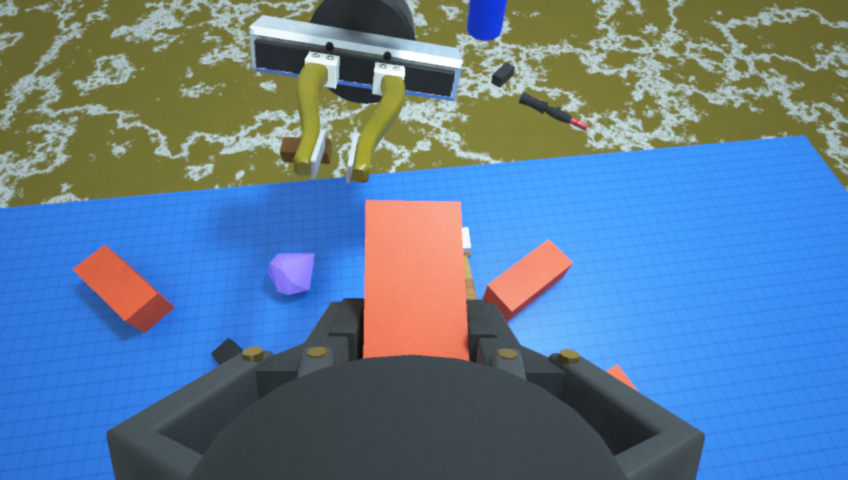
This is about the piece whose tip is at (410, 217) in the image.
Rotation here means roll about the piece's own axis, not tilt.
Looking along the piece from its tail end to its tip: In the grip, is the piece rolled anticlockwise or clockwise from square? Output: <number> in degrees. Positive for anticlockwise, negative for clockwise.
-4.3
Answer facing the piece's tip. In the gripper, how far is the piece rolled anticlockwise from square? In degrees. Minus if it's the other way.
4.3
